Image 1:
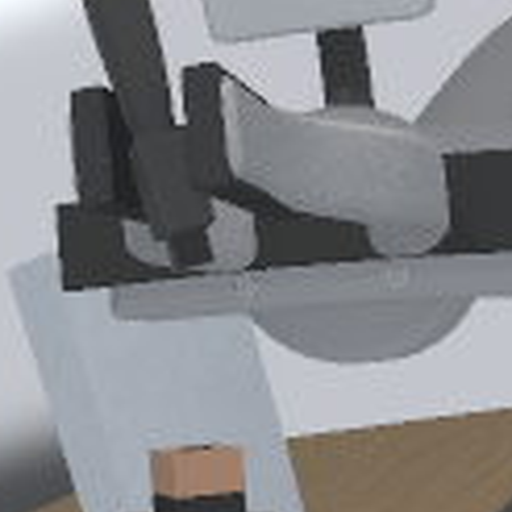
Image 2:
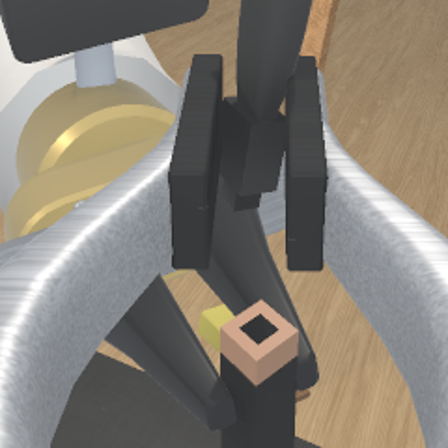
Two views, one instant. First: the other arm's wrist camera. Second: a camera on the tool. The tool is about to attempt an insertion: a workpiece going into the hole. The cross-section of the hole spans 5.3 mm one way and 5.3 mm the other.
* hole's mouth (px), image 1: (194, 448)
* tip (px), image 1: (194, 267)
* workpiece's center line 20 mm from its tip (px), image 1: (153, 127)
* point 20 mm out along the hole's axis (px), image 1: (183, 307)
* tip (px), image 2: (239, 202)
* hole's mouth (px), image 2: (259, 328)
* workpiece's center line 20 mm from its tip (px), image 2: (258, 99)
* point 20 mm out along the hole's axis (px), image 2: (260, 242)
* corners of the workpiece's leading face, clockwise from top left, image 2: (220, 196), (245, 193), (258, 208), (233, 212)
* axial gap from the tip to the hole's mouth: 25.0 mm
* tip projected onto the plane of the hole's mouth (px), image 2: (239, 310)
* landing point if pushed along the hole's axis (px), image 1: (208, 451)

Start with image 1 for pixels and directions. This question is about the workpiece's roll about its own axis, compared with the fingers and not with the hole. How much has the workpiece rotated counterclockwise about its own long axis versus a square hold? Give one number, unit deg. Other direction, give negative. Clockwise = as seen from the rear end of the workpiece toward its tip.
30

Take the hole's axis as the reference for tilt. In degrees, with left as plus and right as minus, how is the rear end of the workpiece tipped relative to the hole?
+11°

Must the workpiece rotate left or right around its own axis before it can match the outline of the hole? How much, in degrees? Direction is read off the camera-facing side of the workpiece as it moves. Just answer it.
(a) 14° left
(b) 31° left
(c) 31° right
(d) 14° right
d

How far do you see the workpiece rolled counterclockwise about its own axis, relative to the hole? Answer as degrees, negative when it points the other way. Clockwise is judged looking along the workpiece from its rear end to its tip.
-14

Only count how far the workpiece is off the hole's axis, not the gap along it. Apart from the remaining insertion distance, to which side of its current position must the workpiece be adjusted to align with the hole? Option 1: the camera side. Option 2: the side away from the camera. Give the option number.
2

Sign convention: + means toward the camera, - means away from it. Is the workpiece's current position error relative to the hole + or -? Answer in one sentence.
The error is +.

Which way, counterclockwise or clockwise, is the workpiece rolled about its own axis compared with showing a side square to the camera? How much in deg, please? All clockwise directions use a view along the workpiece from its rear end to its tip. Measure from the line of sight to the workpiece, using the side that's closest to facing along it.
Unclear from this view: somewhere between 15° clockwise and 36° counterclockwise. I'd look again from closer, or from another side.

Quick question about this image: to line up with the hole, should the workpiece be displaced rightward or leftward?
It should be displaced leftward.

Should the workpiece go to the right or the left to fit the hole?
It should go to the left.

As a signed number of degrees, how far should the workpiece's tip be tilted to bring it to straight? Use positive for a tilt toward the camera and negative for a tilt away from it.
+3°

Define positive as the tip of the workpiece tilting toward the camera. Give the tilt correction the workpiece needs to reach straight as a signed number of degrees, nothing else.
3

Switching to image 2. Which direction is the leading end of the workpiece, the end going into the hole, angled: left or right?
left
